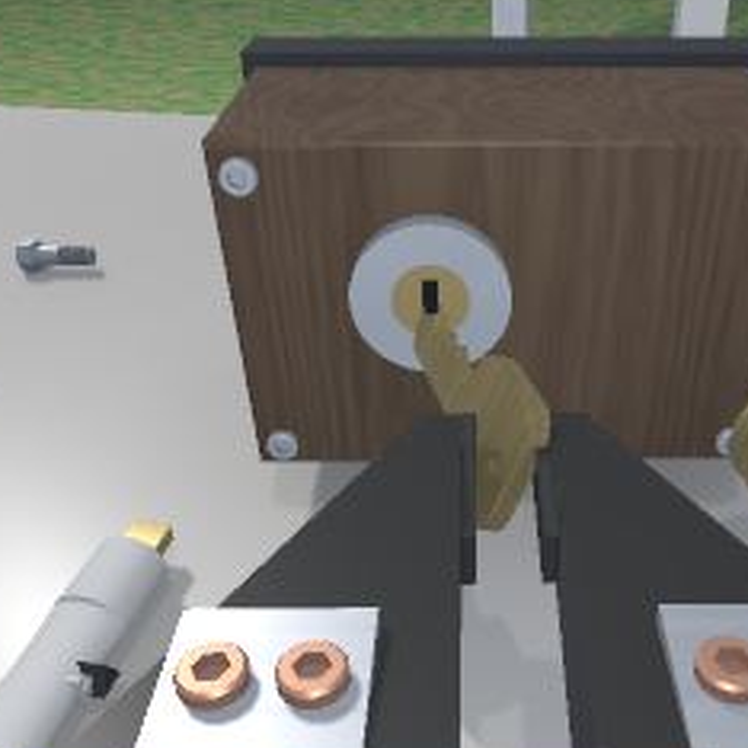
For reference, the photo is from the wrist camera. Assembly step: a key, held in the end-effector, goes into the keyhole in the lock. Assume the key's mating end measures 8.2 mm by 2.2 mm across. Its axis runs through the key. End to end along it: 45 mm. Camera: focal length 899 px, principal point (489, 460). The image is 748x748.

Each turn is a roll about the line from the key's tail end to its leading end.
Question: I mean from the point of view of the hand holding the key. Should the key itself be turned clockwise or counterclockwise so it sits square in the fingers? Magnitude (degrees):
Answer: counterclockwise, 23°
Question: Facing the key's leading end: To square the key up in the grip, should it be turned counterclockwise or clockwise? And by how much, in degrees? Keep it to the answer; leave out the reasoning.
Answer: clockwise, 23°
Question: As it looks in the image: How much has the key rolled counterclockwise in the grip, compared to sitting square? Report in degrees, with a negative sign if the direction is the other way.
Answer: -23
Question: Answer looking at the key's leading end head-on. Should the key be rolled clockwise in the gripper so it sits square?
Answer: yes
